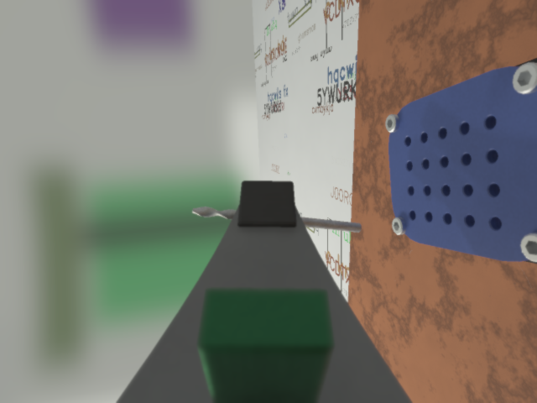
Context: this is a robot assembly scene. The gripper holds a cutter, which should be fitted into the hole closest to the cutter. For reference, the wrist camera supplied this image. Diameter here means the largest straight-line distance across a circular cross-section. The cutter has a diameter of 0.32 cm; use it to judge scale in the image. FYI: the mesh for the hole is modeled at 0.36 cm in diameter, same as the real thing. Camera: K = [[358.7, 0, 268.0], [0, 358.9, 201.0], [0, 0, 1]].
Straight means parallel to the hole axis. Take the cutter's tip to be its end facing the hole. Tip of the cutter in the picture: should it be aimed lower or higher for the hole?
higher

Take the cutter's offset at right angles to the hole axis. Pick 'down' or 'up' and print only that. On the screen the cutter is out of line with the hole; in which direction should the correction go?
up

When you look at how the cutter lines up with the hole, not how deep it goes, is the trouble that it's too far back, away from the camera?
Yes

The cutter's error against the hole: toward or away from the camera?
Away

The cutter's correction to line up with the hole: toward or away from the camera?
Toward
